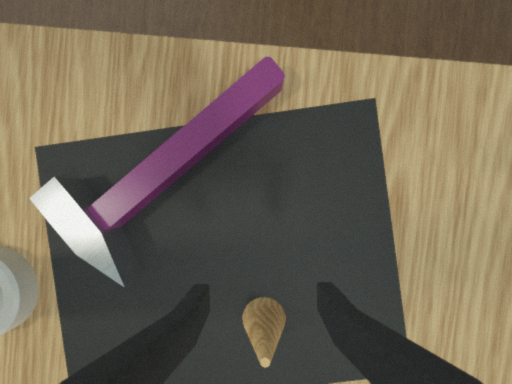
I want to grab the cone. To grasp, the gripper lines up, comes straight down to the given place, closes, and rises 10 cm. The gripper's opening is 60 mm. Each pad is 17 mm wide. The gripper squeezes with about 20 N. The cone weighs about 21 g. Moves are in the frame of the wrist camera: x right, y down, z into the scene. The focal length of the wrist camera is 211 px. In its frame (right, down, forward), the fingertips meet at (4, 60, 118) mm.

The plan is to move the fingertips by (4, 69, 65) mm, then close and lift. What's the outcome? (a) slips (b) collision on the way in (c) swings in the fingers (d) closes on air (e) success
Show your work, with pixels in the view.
Open fingertips: (230, 340) and (299, 339)
Their height above the table: 36 mm
Way in: clear.
The fingers overlap it by 20 mm from their tips.
Width at the pads: 19 mm
Once gripped, the pads press on it about 20° from head-on.
Weight: about 21 g
Center of mass: (264, 329), 2 mm horizontally from the middle of where it's gripped
The pads can hold that.
Answer: e

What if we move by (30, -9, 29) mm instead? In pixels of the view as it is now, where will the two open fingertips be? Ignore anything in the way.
(261, 265) and (347, 264)

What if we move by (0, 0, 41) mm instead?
(221, 271) and (301, 270)

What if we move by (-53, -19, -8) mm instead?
(105, 270) and (219, 268)

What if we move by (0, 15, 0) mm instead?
(209, 326) and (316, 325)

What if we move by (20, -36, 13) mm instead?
(246, 231) and (343, 229)
